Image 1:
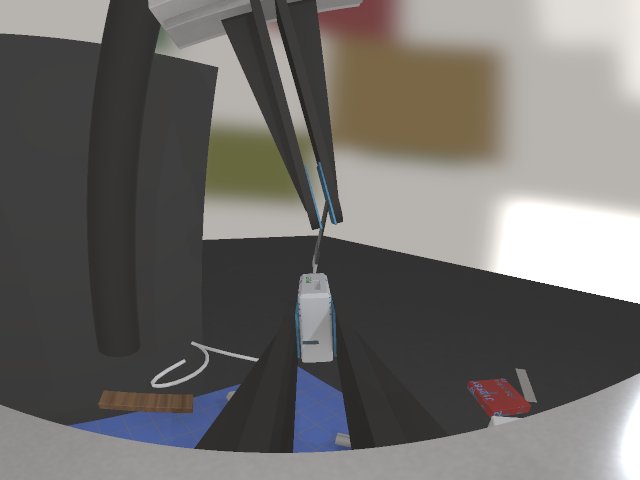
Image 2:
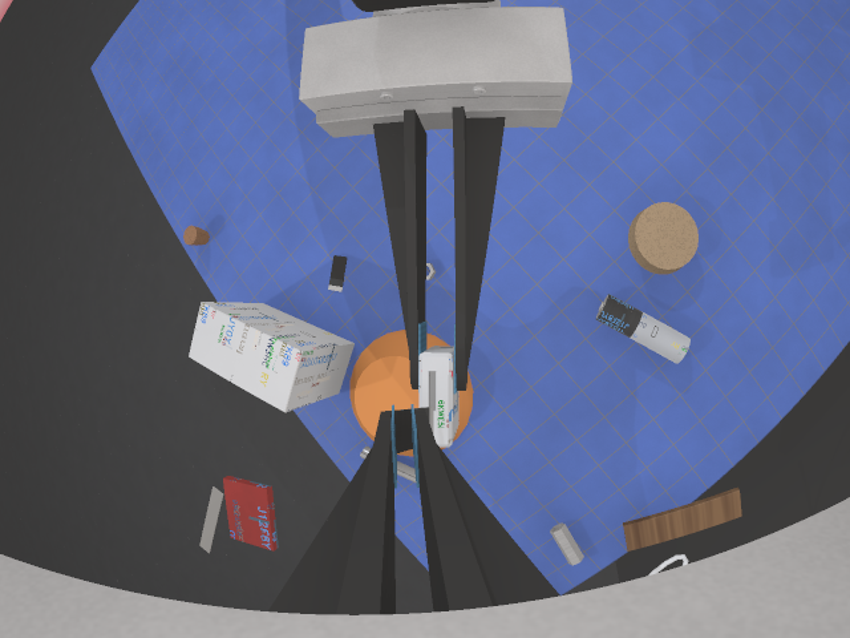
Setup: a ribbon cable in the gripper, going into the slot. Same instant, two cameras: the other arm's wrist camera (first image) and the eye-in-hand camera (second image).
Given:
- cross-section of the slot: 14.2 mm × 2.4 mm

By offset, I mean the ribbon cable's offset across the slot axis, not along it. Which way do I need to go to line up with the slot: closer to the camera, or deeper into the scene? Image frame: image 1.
Closer to the camera.
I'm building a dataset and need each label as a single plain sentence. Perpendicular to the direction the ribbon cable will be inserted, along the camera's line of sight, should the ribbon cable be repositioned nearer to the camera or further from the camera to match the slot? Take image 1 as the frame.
It should be repositioned nearer to the camera.
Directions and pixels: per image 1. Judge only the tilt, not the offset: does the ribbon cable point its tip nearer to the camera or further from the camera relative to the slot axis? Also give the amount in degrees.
10° further
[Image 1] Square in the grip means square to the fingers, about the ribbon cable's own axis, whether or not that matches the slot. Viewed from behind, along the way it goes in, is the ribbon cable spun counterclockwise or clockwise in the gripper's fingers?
clockwise
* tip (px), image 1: (314, 267)
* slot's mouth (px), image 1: (316, 284)
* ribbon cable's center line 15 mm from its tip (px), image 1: (320, 234)
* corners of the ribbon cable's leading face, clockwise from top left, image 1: (312, 261), (315, 262), (315, 273), (313, 273)
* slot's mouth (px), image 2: (432, 391)
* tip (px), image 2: (432, 424)
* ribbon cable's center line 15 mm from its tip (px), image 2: (415, 428)
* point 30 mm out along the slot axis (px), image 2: (417, 410)
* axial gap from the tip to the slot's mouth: 4.8 mm
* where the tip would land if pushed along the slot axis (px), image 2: (433, 421)
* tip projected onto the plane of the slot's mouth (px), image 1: (314, 278)
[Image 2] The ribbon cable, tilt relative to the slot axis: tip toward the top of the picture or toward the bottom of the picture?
down
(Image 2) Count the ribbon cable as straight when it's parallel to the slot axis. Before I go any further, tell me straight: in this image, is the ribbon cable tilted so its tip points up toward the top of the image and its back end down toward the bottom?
No
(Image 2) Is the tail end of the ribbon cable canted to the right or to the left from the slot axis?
left
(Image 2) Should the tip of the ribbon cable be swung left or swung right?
It should be swung left.
